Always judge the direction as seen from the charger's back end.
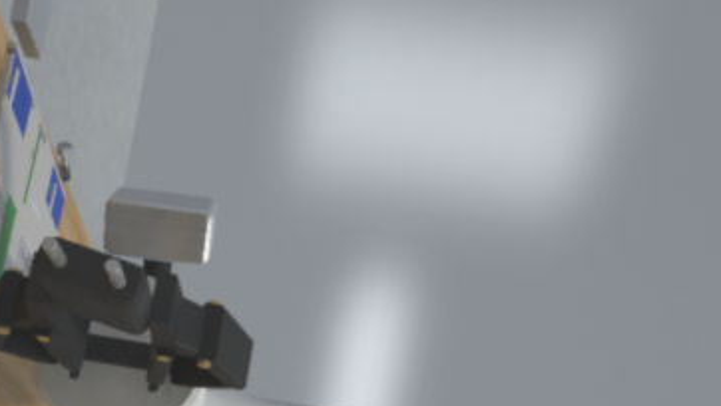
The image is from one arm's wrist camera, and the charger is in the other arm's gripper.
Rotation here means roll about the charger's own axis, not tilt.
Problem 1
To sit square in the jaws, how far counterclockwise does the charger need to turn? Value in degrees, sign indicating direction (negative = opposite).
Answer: -10
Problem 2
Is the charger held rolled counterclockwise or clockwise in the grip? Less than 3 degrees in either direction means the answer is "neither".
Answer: counterclockwise
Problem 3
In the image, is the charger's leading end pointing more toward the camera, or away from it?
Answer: toward
